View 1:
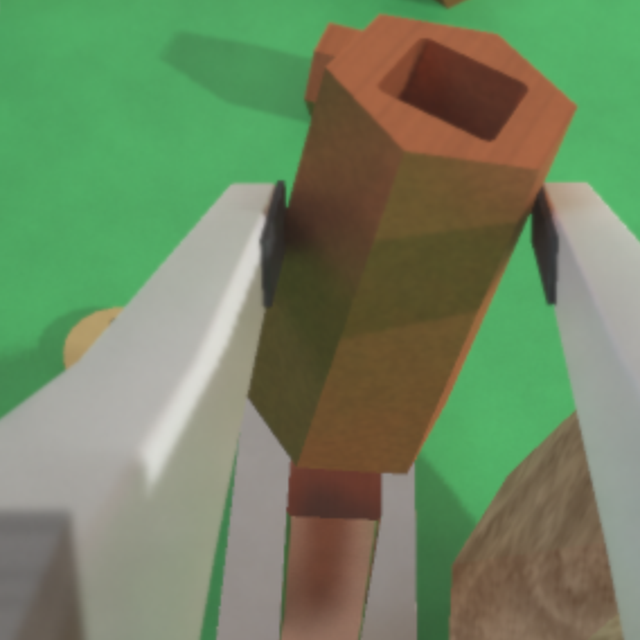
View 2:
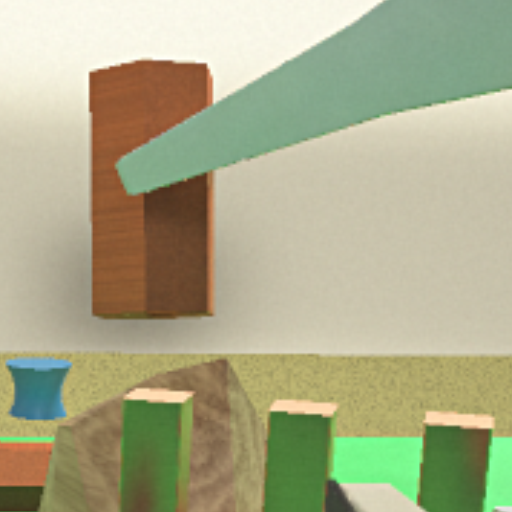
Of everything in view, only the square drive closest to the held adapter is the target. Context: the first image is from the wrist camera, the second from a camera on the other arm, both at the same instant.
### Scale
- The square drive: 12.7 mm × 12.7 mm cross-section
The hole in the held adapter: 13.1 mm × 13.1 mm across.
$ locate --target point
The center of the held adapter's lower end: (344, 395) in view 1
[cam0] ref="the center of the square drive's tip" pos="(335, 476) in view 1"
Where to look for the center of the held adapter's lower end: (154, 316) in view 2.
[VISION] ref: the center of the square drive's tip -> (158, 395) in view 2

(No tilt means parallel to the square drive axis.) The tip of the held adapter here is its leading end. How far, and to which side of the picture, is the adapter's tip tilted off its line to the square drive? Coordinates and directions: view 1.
9° to the left
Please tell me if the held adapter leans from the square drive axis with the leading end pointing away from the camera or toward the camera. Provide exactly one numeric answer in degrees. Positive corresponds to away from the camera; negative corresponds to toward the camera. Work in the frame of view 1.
-6
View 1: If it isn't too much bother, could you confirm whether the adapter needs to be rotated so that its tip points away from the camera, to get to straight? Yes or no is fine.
Yes
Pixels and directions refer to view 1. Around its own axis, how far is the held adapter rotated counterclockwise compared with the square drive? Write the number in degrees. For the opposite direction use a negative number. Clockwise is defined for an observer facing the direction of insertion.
-24
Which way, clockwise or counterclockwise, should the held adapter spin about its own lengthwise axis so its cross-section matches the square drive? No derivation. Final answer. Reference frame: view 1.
counterclockwise
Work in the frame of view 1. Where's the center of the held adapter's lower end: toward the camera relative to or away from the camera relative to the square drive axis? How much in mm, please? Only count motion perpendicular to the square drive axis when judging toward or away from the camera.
away, 1.6 mm
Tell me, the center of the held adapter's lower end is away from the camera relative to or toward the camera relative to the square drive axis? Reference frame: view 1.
away
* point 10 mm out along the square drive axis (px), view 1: (340, 435)
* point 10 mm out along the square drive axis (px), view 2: (160, 348)
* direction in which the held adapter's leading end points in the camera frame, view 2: [0.02, 1.00, 0.06]
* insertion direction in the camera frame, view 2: [-0.02, 0.97, 0.25]
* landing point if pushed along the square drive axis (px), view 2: (151, 394)
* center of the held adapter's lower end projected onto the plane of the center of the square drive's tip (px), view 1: (336, 465)
